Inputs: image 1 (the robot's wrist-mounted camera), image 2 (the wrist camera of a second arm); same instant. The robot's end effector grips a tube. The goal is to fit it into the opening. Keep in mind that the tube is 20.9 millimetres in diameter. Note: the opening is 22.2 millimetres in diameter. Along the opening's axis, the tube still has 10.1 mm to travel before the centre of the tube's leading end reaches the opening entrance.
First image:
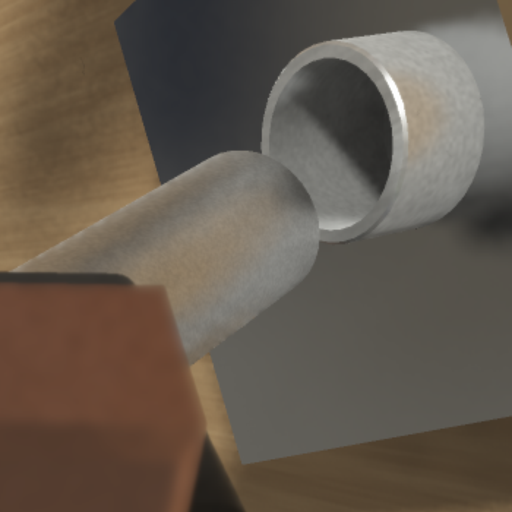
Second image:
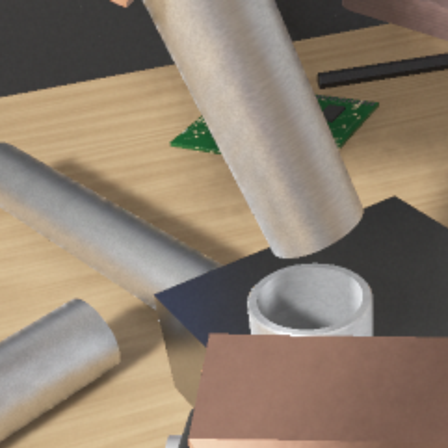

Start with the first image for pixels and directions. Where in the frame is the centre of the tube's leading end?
(246, 226)

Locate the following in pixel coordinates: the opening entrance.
(326, 145)

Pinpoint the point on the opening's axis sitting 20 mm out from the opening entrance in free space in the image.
(203, 167)

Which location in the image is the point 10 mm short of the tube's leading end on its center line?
(206, 252)

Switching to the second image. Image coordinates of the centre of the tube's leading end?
(317, 228)

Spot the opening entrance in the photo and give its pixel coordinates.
(309, 297)

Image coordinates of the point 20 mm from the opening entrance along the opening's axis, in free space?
(303, 210)

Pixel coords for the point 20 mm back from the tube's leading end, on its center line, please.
(275, 140)

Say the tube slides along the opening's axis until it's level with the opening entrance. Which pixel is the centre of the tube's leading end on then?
(319, 270)

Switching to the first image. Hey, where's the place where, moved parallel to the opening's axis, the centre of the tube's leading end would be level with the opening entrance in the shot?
(305, 214)

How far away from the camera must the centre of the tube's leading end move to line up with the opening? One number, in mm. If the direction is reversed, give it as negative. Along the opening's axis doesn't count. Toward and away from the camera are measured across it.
-5.7

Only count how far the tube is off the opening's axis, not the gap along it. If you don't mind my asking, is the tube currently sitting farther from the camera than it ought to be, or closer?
farther

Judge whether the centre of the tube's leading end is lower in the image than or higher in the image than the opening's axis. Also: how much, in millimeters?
8.4 mm lower

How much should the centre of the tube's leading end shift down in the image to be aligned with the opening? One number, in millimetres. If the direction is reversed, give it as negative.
-8.4

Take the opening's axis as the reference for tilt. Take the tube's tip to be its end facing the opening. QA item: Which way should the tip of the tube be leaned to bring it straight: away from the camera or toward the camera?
The tip should be leaned 18° toward the camera.

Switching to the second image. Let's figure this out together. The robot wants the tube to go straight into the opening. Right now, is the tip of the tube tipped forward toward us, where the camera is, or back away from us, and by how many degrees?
Forward toward us, 7 degrees.

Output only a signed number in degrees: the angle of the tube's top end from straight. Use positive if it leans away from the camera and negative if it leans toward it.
7

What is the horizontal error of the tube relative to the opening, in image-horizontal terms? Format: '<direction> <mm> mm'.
right 2.5 mm

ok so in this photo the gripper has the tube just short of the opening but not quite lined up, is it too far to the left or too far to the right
too far to the right
